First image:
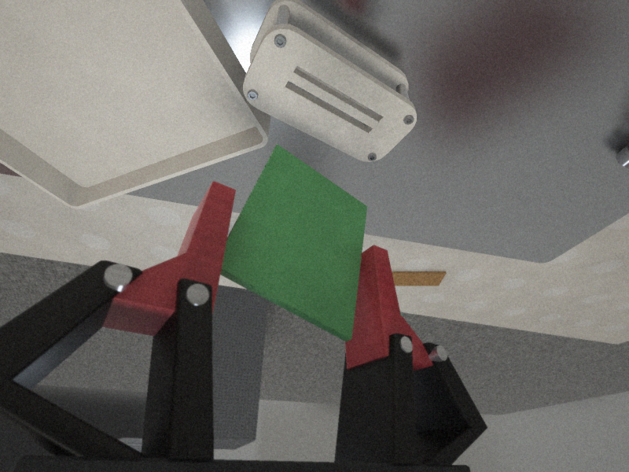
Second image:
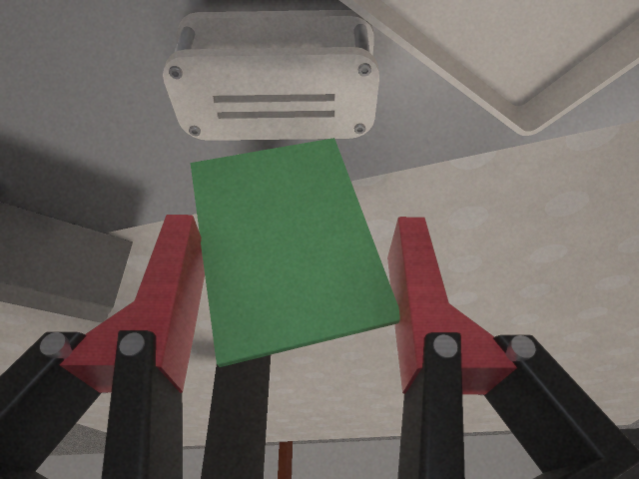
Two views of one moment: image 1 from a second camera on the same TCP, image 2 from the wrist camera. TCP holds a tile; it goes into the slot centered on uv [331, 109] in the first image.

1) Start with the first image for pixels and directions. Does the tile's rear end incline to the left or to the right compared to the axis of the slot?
left

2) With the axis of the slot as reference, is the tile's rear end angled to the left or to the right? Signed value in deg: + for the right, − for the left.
-9.8

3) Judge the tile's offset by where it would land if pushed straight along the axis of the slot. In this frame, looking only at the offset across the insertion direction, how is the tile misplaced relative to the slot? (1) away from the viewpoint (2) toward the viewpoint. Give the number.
1

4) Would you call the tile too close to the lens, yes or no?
No

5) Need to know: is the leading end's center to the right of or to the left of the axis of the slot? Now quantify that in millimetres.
4.4 mm left

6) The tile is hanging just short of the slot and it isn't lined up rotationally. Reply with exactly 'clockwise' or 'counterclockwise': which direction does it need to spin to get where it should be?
counterclockwise

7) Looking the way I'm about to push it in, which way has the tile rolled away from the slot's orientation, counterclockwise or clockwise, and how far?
Clockwise, 1.5°.

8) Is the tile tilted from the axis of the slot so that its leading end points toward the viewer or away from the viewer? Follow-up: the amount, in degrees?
10.9 degrees away

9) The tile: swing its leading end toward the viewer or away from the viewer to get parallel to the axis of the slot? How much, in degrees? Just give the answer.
10.9 degrees toward

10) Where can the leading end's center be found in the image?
(322, 178)

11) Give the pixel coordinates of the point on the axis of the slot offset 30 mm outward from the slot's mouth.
(333, 155)

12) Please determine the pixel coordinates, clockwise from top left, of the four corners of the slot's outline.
(288, 81), (372, 128), (368, 133), (284, 86)

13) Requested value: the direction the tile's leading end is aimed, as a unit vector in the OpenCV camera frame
[0.18, -0.69, 0.70]

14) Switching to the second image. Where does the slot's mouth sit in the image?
(274, 98)

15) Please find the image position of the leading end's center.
(264, 152)

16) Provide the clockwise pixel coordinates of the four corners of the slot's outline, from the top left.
(212, 95), (334, 94), (334, 101), (214, 102)

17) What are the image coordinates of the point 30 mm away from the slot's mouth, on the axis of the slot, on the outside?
(268, 156)

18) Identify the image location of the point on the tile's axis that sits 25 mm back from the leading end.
(281, 218)

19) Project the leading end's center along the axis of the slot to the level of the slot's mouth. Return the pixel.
(271, 80)

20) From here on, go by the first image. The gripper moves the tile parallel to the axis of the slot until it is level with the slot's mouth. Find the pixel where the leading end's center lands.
(321, 121)

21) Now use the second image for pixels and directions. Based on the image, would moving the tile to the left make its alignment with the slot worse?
Yes
